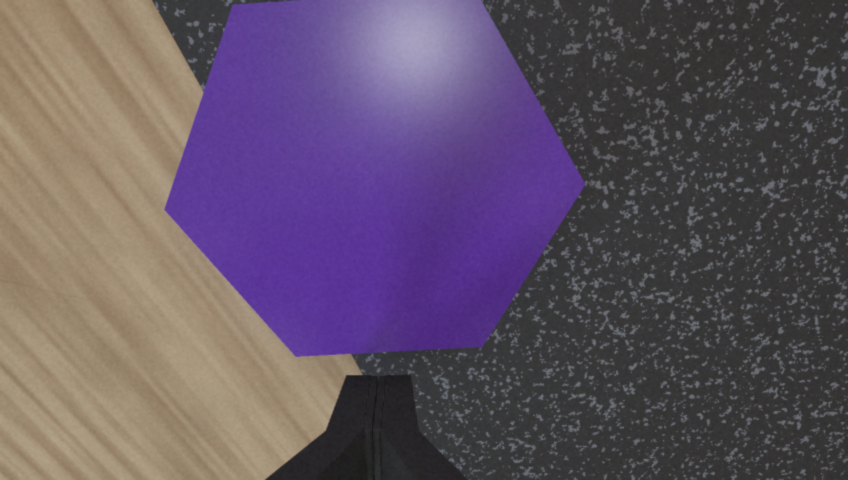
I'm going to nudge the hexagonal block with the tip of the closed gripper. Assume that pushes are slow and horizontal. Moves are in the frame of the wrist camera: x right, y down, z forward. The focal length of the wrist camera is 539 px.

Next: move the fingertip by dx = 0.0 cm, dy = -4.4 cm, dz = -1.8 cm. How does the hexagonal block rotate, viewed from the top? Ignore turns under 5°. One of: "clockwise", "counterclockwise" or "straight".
straight

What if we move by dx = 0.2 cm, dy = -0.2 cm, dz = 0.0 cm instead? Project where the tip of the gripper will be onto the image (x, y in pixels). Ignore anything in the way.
[388, 396]

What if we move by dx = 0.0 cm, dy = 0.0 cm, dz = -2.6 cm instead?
[369, 441]

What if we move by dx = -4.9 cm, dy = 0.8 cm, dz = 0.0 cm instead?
[186, 435]
